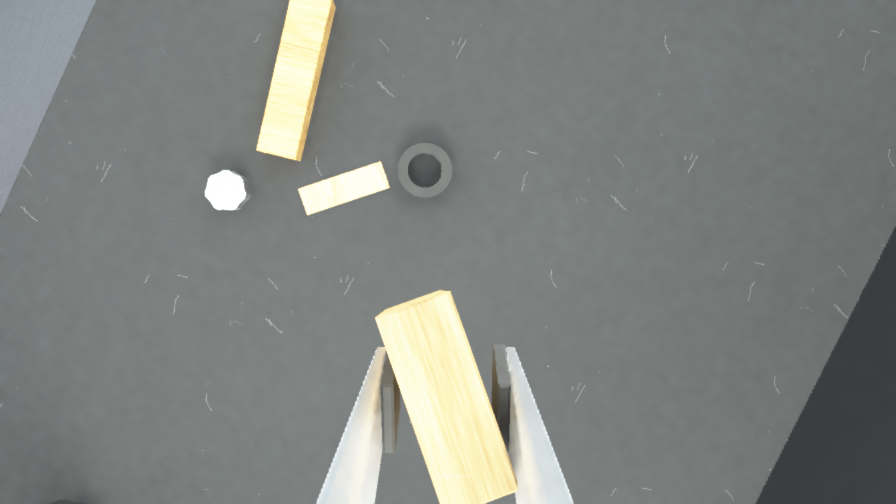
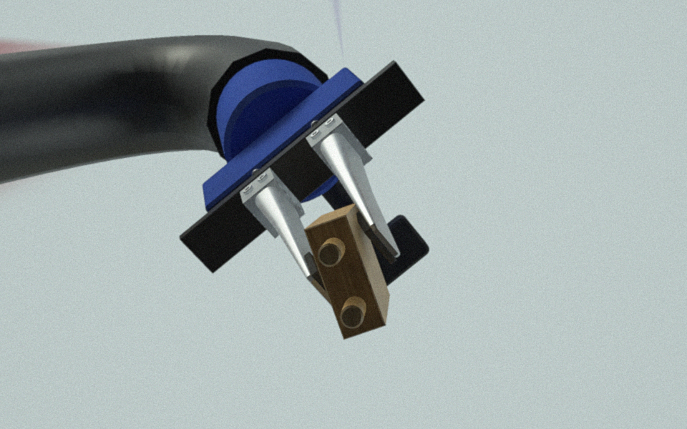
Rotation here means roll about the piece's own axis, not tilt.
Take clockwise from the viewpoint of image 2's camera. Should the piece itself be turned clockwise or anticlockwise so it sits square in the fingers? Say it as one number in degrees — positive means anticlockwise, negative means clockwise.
19.5

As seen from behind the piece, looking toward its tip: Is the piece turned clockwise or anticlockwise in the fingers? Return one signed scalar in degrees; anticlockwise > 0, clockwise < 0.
19.5

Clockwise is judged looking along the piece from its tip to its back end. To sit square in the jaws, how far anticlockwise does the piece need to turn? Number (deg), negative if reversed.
19.5

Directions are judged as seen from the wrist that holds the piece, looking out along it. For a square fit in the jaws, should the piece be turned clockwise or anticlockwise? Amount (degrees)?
clockwise, 19.5°
